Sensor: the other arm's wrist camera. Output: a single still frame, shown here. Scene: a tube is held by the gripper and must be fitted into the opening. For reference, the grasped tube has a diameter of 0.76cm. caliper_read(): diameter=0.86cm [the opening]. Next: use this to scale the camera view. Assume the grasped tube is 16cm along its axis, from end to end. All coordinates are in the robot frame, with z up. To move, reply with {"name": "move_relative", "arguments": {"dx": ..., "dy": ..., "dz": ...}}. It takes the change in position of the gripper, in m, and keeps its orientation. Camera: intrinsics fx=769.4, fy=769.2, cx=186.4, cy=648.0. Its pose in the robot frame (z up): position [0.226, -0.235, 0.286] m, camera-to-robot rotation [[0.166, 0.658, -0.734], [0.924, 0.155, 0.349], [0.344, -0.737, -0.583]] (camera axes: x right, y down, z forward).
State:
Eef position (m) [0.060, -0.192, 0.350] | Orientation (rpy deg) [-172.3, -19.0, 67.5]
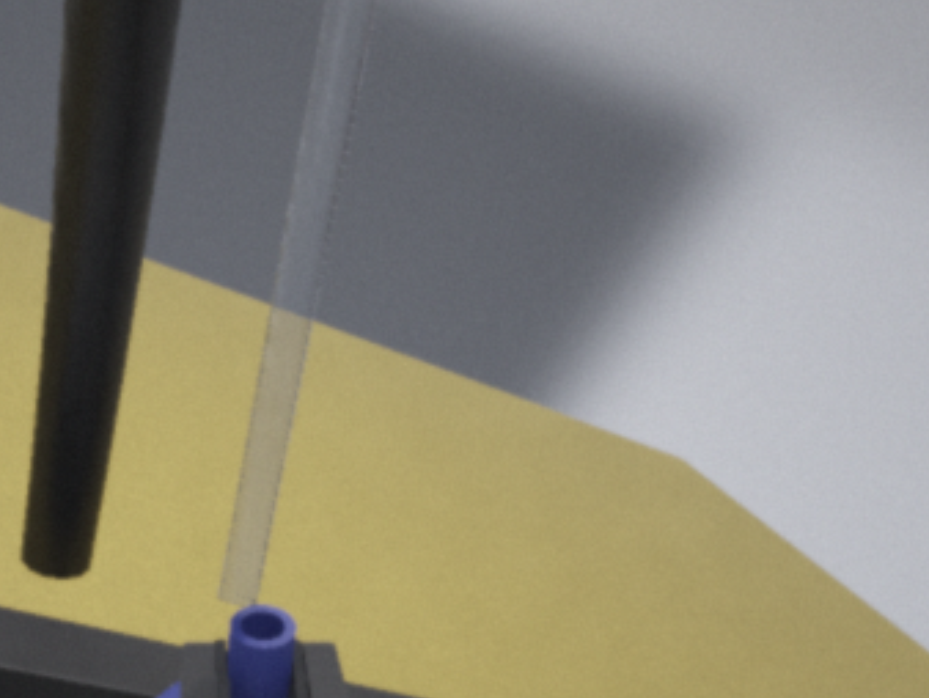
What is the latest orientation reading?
[-172.3, -19.0, 67.5]
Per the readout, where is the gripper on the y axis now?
-0.192 m
